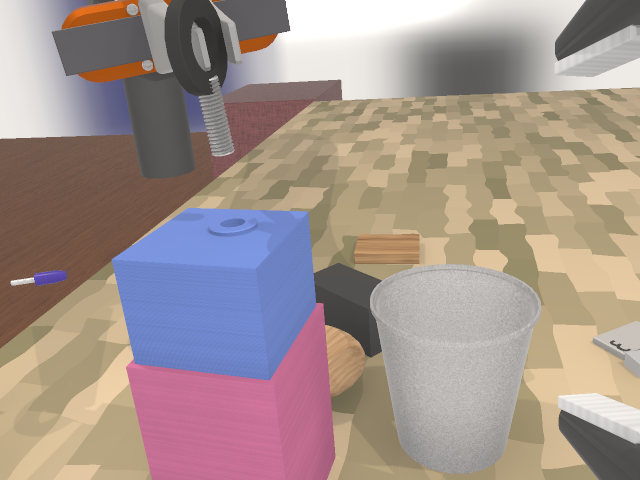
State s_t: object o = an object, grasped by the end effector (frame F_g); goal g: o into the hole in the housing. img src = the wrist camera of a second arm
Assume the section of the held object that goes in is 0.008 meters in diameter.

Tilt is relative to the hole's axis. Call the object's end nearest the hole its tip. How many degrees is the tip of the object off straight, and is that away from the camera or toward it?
3.2°, away from the camera
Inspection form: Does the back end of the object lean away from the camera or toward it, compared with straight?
The back end leans 3.2° toward the camera.
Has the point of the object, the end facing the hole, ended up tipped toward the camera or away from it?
Away from it
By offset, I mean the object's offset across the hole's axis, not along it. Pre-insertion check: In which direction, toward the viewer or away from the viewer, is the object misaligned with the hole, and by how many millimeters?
Away from the viewer, 6.1 mm
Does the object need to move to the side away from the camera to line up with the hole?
No
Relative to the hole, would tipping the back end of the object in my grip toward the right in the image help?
Yes
